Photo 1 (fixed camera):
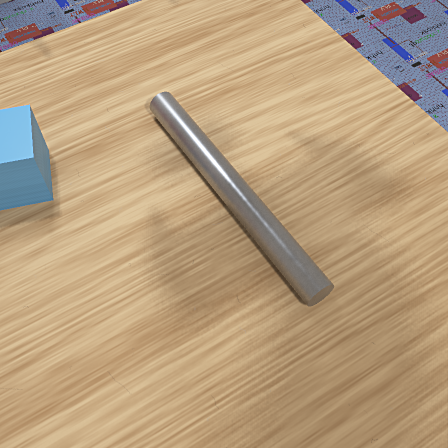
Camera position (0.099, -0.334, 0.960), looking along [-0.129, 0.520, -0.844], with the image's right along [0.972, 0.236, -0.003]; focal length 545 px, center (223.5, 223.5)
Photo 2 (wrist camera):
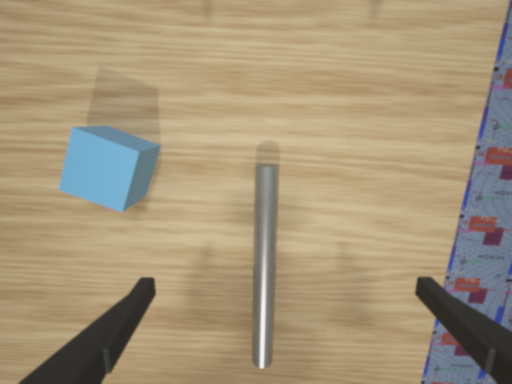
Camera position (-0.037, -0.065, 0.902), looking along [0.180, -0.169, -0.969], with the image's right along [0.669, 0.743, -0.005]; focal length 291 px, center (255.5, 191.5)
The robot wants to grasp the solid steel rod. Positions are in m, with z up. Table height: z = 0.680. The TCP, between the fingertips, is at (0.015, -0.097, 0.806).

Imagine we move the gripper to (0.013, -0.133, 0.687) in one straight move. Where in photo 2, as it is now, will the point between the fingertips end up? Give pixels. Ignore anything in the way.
(235, 226)

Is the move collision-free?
Yes.
